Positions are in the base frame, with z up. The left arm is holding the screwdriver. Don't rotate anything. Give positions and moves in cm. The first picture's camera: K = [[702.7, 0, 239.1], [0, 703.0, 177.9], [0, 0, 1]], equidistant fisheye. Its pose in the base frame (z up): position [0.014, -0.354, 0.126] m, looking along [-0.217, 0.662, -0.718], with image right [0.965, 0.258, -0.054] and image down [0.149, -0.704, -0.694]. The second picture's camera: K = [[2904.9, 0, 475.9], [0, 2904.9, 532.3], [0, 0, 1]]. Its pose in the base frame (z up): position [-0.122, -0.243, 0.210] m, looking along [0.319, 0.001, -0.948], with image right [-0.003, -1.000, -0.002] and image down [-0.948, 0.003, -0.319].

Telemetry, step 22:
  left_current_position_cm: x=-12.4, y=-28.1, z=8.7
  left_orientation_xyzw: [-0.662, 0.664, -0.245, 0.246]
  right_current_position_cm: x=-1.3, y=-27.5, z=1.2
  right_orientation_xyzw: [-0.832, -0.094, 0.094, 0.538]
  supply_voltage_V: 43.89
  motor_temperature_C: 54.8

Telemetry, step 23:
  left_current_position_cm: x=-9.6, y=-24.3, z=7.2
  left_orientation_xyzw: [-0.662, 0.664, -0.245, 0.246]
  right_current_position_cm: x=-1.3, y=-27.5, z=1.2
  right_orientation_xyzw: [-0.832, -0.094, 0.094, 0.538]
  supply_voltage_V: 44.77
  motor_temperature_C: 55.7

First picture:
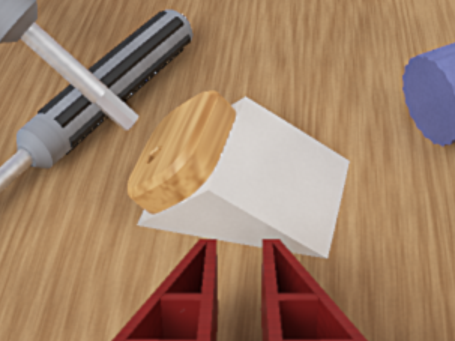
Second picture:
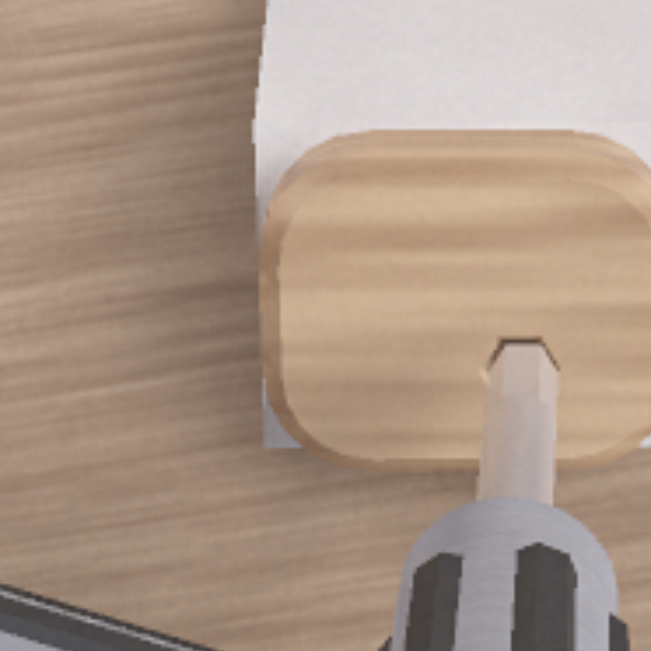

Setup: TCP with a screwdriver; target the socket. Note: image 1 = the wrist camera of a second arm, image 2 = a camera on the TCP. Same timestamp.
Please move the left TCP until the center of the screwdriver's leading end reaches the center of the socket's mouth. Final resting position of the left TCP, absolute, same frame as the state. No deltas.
x=-9.2, y=-24.3, z=6.3

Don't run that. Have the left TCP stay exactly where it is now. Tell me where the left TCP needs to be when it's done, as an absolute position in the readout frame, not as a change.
x=-9.6, y=-24.3, z=7.2
